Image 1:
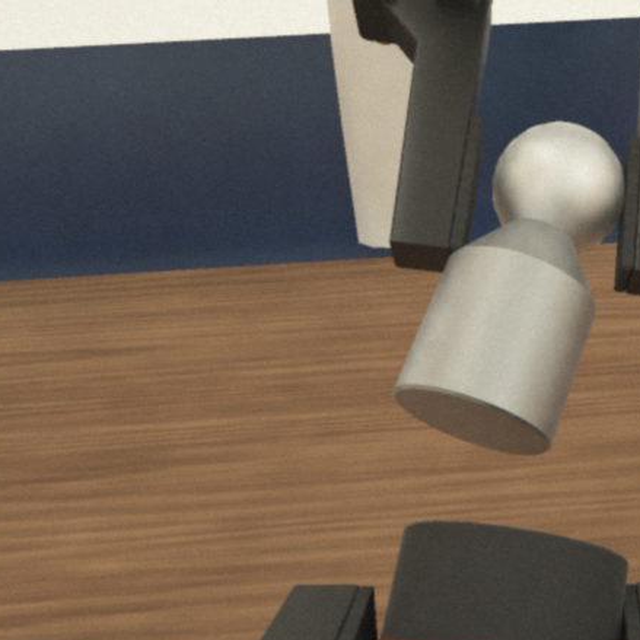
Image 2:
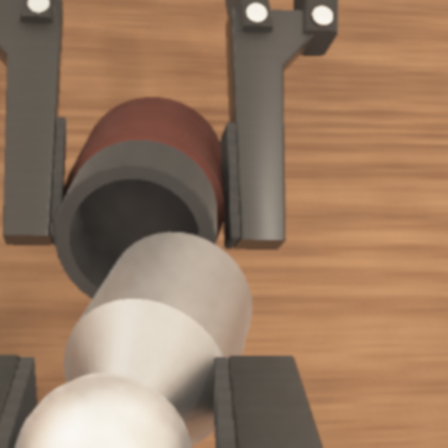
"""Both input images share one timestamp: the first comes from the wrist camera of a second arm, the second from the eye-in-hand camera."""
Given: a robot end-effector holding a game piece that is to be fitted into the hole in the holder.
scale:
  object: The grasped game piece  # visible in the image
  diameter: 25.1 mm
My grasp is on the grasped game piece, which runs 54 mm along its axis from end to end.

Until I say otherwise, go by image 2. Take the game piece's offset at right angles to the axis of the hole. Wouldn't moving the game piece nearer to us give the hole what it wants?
Yes
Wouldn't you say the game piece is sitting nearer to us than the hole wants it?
No
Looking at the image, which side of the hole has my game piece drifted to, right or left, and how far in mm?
Right, 10.1 mm
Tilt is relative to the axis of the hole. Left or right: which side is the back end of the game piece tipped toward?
Left
